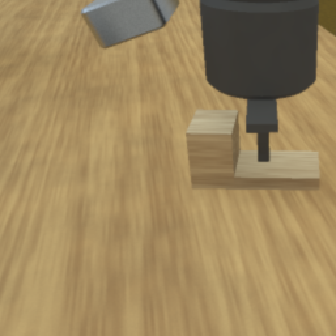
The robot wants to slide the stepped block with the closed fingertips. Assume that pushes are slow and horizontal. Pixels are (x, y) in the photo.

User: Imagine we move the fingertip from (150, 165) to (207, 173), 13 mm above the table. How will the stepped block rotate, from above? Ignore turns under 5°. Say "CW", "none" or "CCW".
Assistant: CCW

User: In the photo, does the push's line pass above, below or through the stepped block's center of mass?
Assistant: Below it

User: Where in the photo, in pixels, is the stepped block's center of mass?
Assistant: (235, 155)
